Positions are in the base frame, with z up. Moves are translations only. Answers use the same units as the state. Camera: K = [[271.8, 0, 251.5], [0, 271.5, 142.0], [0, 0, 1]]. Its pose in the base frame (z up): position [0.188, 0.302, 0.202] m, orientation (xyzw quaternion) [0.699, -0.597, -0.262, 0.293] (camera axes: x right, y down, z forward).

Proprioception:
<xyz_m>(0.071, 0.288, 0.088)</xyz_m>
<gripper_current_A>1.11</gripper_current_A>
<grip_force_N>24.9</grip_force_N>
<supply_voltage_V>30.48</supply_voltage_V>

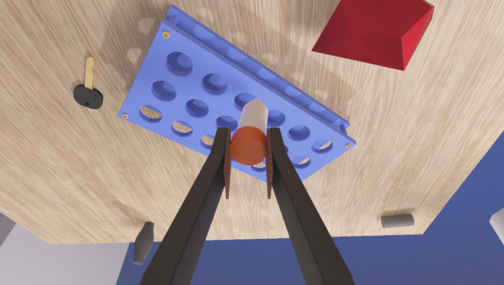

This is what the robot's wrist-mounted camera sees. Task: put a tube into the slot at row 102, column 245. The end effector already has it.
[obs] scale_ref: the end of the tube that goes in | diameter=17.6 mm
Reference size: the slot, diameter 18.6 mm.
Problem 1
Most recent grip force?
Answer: 24.9 N
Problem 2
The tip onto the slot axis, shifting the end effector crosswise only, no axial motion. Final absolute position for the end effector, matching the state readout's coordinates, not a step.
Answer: (0.058, 0.296, 0.088)
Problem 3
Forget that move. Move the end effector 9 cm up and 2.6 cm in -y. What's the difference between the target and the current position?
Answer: (0.000, -0.026, 0.090)
